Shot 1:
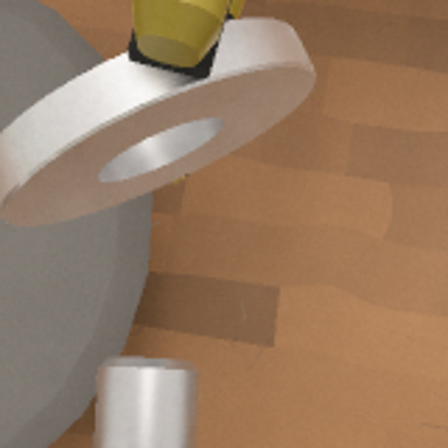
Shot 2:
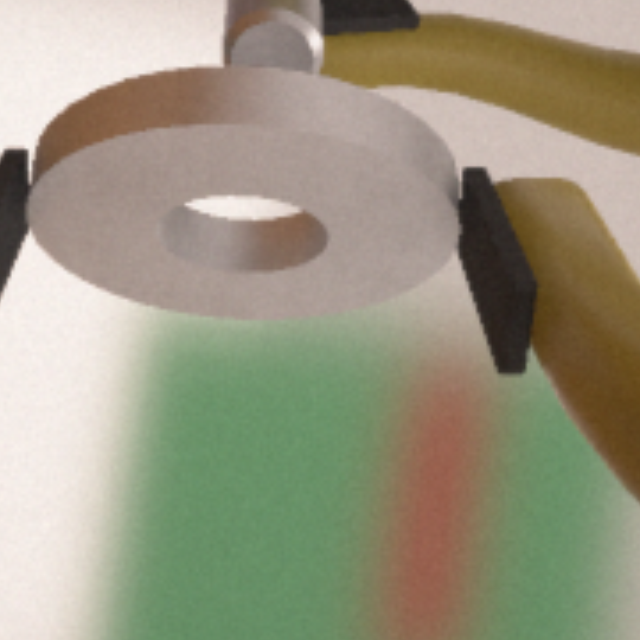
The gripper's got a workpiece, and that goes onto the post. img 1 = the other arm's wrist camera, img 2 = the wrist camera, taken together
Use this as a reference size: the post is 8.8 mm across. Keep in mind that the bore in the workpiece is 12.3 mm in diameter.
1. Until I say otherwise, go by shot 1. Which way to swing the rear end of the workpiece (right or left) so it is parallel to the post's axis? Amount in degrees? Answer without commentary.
right, 27.4°
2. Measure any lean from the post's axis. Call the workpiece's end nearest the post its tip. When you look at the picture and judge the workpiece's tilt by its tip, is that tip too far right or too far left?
The tip is too far right.
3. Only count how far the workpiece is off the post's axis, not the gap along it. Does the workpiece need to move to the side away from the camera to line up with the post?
No
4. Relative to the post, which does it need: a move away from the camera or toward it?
toward
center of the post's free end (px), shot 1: [149, 359]
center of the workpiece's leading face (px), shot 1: [160, 150]
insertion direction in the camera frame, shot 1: [-0.05, 1.00, 0.04]
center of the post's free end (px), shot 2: [272, 58]
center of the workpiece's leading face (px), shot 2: [244, 181]
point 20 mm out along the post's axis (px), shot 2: [270, 191]
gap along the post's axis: 18.8 mm
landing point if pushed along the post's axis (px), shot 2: [250, 58]
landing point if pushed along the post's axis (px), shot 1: [149, 360]
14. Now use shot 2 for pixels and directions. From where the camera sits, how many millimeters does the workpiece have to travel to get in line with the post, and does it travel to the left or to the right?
1.9 mm, to the right
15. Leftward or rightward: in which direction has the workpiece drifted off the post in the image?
Leftward
